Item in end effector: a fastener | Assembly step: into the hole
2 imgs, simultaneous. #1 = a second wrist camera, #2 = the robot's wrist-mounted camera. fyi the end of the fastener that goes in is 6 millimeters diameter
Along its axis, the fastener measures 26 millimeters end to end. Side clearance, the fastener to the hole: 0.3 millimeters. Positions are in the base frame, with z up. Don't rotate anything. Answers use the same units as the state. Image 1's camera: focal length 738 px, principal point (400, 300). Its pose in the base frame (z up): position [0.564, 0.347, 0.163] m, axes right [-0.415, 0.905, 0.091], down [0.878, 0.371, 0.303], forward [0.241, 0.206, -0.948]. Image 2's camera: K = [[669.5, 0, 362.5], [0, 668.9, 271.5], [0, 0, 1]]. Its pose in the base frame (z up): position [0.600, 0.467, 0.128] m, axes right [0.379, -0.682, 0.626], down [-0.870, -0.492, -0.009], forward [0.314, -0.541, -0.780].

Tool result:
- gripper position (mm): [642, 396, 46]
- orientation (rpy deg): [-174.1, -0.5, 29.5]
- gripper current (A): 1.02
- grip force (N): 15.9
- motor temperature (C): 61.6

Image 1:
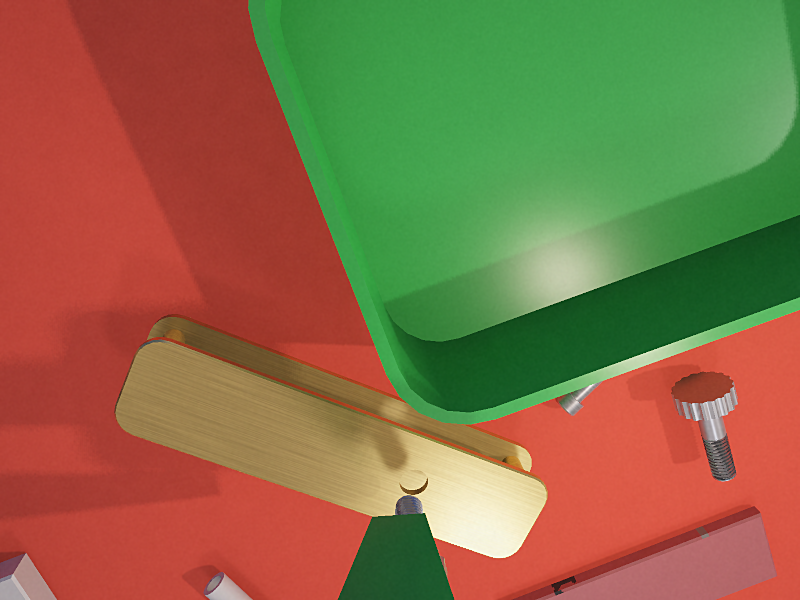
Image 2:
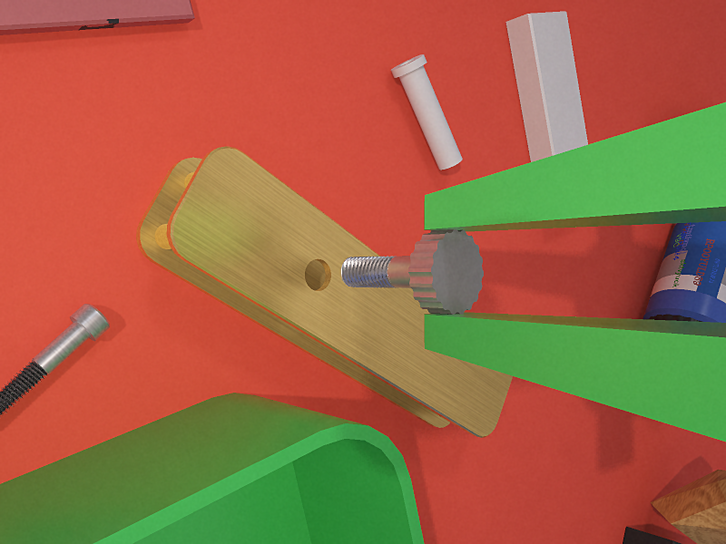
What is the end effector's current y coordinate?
396 mm
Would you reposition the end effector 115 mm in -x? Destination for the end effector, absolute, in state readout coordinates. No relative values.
[527, 396, 46]
